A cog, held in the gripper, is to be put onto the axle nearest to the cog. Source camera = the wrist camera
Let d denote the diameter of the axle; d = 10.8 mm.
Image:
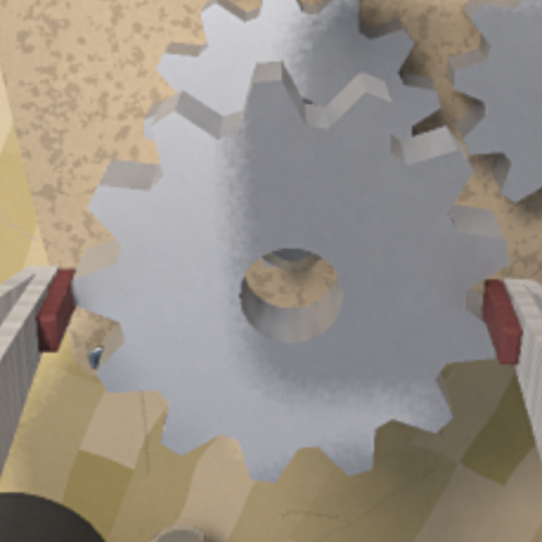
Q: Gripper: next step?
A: It's lined up and straight, so guide it straight on.
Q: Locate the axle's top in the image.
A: (292, 236)
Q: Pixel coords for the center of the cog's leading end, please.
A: (291, 264)
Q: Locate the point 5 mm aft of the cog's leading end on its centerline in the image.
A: (291, 280)
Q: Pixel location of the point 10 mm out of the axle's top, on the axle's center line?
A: (292, 266)
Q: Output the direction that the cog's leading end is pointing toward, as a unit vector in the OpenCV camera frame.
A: [-0.01, -0.40, 0.92]
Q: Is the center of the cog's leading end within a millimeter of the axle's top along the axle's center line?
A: no
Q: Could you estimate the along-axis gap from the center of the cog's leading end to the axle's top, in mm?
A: 8.7 mm
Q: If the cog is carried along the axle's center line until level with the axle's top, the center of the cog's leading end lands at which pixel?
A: (291, 238)
